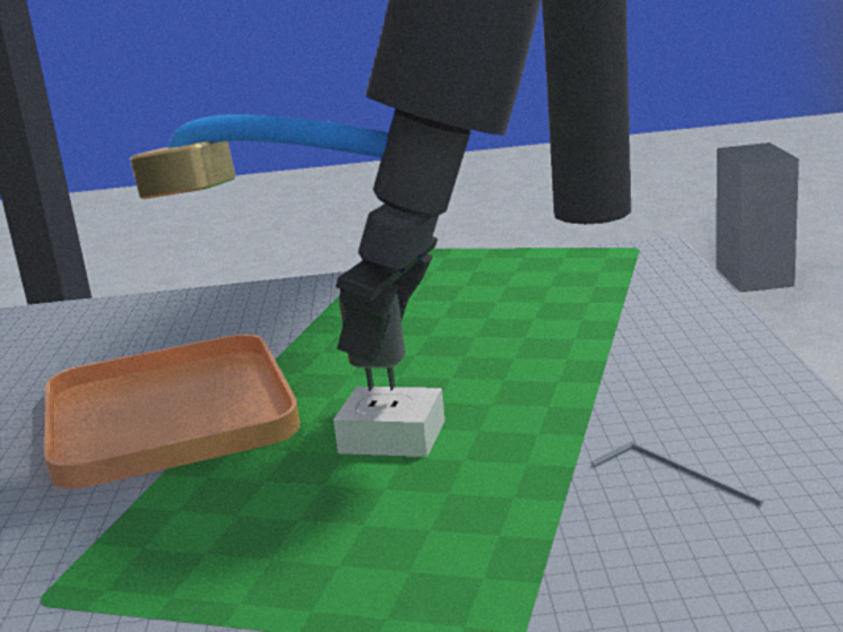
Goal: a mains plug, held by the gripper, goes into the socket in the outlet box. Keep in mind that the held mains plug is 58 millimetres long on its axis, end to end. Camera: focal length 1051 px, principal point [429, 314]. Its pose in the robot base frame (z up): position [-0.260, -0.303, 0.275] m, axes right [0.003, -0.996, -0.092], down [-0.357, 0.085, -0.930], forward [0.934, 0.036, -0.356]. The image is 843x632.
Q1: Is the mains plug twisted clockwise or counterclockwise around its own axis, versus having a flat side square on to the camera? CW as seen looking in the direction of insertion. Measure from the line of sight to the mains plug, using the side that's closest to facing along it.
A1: Clockwise

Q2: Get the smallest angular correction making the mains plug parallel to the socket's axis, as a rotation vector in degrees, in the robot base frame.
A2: [2, 1, 0]

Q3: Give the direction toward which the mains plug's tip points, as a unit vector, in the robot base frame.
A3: [0.02, -0.03, -1.00]

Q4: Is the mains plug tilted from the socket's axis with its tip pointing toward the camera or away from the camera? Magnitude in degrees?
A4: Away, 1°

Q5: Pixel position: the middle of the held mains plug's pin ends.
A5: [382, 388]

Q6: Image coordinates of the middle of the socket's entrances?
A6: [383, 403]

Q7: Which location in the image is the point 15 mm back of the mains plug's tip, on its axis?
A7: [378, 364]

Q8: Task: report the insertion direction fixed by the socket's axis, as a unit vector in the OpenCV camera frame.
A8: [0.09, 0.93, 0.36]

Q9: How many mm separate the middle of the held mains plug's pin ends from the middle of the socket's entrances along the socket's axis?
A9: 8.7 mm

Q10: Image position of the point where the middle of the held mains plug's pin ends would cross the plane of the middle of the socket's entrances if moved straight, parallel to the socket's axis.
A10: [383, 402]

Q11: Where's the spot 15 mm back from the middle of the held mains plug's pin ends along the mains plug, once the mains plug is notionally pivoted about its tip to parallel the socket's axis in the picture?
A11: [379, 364]
